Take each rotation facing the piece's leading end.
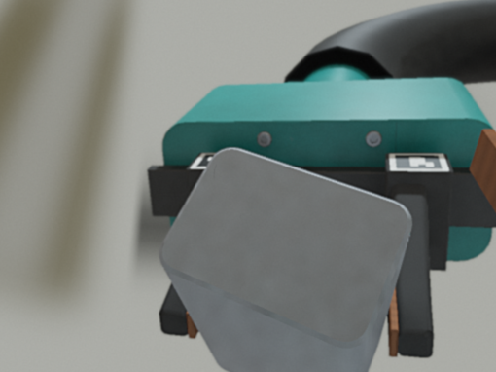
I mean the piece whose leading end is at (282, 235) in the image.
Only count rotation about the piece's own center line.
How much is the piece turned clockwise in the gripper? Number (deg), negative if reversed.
19
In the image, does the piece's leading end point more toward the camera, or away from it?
Toward
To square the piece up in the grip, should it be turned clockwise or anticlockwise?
Anticlockwise
